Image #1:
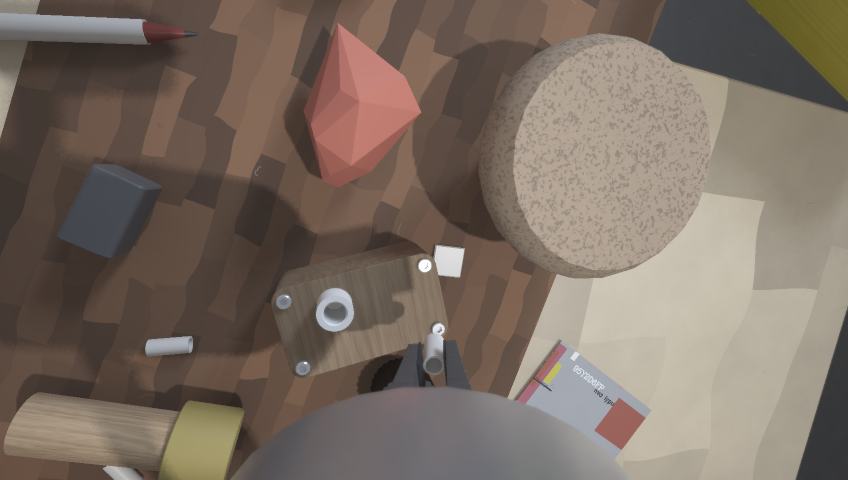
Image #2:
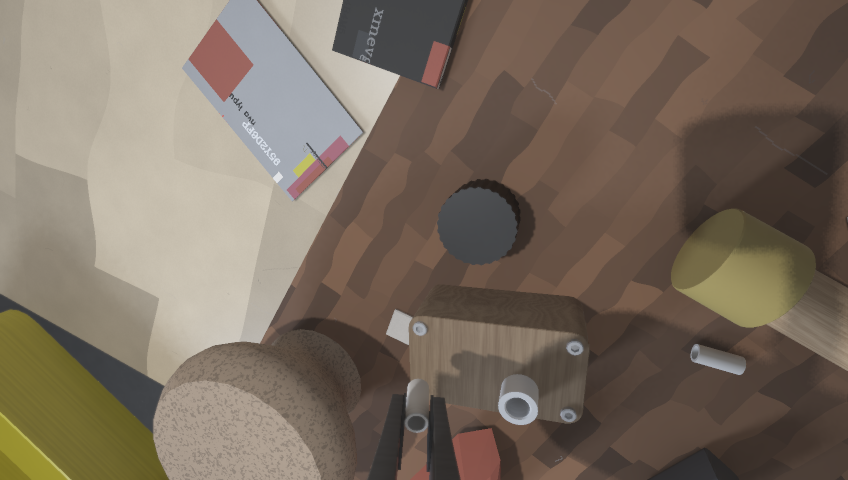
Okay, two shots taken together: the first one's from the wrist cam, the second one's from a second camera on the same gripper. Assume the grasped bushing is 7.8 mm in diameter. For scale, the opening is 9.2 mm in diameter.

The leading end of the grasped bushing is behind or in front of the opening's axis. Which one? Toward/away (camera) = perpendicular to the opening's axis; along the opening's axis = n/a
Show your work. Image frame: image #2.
Image #2: leading end at (418, 387), opening at (517, 408)
Image #1: leading end at (434, 342), opening at (335, 313)
Let g be the gap along the axis, d the offset away from image #2's camera, and s the offset to the right in image #2
s ≈ -37.2 mm
In image #2 it looks -0.4 mm out along the axis: 0.62 g + 0.78 d + 0.13 s = -0.4
In image #1 it looks 14.4 mm out along the axis: 0.32 g - 0.95 d - 0.02 s = 14.4
Solving: g = 17.7 mm, d = -8.4 mm
Answer: in front
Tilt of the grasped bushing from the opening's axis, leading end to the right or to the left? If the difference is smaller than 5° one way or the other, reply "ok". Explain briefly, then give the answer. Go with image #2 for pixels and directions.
Leading end at (418, 387)
10 mm back along its center line: (417, 406)
If it were straight, that would be at (410, 405)
The difference has a component of 7.3 px to the right
At about 2.94 px/mm, that's 7.3 / 2.94 = 2.5 mm
Its back end leans asin(2.5 / 10) = 14° that way, so its leading end points to the left
Answer: left
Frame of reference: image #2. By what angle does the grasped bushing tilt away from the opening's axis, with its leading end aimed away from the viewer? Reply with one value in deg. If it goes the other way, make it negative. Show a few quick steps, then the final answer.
If it were straight, the grasped bushing would be seen about 40° from end-on
It's seen about 37° from end-on
Its back end leans 40 - 37 = 3° toward the viewer, so its leading end points away from the viewer
Answer: 3
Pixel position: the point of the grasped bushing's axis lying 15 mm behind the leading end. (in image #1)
(434, 361)
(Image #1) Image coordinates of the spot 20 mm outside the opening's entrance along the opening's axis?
(336, 331)
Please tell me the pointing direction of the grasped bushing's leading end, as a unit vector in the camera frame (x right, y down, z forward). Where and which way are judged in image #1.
[0.03, -0.21, 0.98]
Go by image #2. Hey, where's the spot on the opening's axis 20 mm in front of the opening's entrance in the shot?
(513, 446)
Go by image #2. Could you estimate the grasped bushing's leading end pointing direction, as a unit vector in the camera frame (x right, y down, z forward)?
[0.02, -0.30, 0.95]
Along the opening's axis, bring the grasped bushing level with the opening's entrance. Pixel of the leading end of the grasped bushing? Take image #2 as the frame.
(431, 360)
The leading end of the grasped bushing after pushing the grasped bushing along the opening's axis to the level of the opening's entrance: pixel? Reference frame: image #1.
(424, 326)
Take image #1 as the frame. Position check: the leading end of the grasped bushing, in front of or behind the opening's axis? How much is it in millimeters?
behind, 19.4 mm
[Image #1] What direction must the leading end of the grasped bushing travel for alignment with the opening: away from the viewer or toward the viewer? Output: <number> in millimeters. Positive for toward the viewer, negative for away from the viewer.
19.4
